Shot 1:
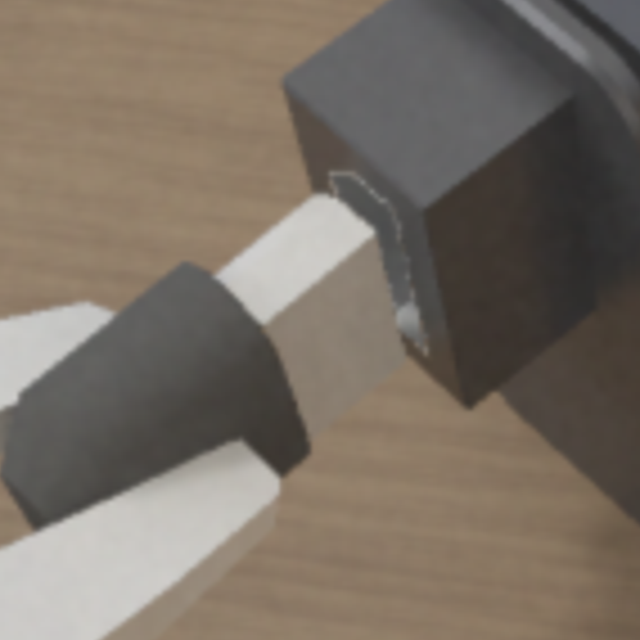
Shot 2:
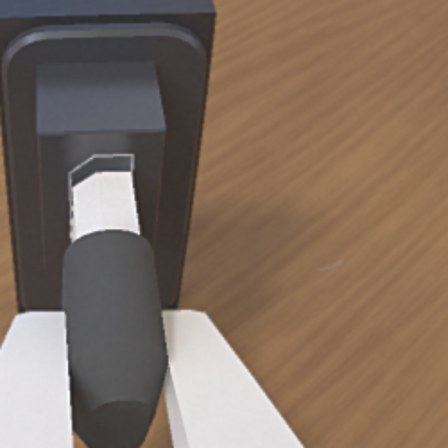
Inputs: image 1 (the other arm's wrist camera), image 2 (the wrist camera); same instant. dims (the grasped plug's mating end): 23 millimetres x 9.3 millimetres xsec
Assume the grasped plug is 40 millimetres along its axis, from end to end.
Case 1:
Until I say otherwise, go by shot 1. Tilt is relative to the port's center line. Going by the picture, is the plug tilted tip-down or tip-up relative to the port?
tip-up
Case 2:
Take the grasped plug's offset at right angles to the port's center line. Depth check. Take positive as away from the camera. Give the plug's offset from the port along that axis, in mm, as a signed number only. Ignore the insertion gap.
+1
